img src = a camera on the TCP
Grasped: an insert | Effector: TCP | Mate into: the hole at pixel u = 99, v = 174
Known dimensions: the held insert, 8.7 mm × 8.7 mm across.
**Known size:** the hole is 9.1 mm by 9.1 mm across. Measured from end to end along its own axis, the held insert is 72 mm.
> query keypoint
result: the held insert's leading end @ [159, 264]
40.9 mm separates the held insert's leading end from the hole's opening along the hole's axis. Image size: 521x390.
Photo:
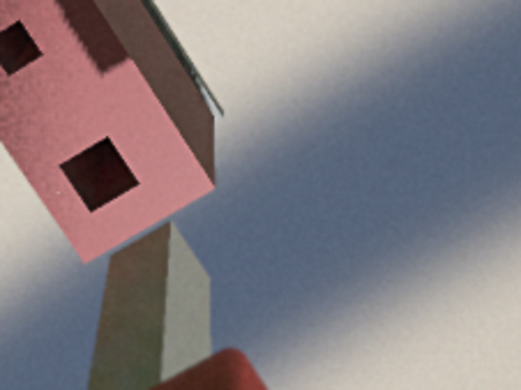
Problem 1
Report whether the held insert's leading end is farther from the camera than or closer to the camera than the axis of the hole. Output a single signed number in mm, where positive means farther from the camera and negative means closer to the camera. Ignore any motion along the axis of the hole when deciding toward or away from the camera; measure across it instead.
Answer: -4.2

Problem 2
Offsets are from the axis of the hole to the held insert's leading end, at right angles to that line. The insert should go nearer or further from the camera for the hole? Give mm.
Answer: Further, 4.2 mm.

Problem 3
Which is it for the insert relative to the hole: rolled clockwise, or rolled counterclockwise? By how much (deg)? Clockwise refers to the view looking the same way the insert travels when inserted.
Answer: 0°
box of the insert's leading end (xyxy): [116, 223, 203, 304]
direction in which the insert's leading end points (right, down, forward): [0.04, -0.31, 0.95]
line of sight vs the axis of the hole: 19°
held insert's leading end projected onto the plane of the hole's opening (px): [169, 160]
